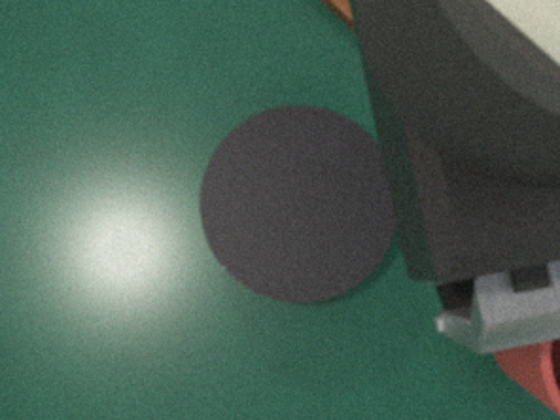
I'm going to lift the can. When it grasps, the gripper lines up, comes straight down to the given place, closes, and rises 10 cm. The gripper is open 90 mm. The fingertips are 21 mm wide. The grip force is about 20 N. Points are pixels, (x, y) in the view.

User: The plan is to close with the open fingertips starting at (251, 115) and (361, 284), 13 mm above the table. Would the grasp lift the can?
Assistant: Yes
